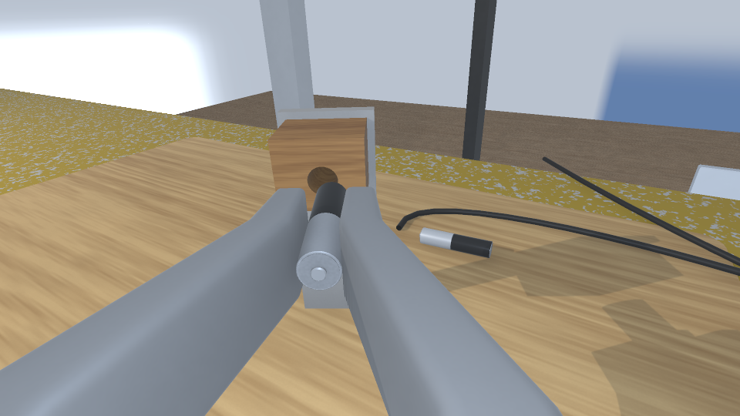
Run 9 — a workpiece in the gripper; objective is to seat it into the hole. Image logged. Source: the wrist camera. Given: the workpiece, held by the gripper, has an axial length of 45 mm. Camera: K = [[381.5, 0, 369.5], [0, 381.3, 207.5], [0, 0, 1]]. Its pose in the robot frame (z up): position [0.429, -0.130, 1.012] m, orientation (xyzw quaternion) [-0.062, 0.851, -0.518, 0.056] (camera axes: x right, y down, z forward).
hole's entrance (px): (322, 181)
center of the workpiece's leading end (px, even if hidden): (332, 196)
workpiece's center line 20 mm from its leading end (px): (327, 223)
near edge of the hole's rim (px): (326, 167)
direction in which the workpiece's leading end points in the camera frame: [-0.02, -0.42, 0.91]
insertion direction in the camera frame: [0.02, -0.46, 0.89]
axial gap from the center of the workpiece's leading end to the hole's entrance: 10.4 mm
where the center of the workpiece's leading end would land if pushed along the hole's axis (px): (335, 183)
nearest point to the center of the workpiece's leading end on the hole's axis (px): (318, 193)

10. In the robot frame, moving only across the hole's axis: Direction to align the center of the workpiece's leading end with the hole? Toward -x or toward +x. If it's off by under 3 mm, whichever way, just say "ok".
+x

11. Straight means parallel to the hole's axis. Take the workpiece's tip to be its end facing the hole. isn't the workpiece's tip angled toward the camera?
no

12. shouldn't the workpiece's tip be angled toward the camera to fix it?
yes

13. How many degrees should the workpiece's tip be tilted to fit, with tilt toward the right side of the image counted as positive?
1.6°

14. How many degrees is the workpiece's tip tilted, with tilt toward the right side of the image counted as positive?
-1.6°

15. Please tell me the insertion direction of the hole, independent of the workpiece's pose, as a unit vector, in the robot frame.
[0.14, -0.99, 0.00]

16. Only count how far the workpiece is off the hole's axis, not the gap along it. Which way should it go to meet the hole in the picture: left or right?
Left

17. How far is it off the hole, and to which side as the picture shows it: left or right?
4.6 mm to the right

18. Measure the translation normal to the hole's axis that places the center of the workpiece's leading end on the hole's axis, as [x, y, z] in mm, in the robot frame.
[4.5, 0.6, 1.1]

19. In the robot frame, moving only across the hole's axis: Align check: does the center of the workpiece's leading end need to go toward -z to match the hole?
no
